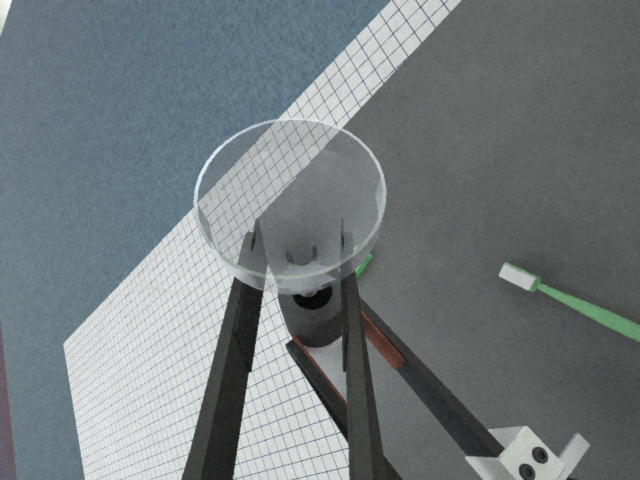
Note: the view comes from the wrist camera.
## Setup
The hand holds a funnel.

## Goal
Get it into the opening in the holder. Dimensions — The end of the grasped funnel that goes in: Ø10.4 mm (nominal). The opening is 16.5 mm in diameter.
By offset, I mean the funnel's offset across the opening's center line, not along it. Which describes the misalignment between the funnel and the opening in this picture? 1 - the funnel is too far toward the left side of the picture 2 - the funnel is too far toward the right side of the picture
1
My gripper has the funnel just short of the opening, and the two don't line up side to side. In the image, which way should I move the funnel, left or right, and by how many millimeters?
Right, 2 mm
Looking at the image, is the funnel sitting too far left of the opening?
Yes
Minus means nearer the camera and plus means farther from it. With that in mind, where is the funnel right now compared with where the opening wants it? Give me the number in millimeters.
+2 mm
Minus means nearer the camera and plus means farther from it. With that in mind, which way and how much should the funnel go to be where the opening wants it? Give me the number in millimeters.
-2 mm
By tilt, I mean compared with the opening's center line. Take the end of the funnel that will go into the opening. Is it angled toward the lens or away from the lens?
Away from the lens
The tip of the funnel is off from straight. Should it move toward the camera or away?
toward
